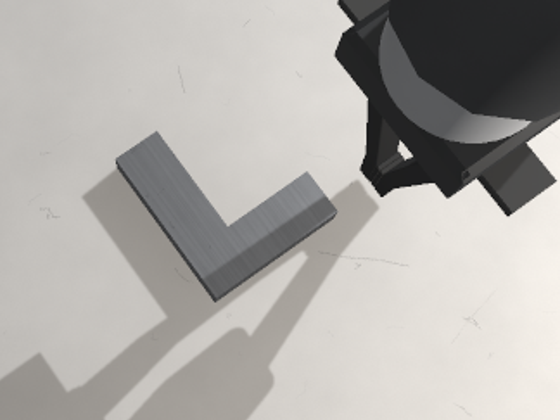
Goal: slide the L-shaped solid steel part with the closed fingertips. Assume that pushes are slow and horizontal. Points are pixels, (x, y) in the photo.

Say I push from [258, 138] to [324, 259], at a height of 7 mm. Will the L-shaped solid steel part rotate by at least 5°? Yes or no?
Yes
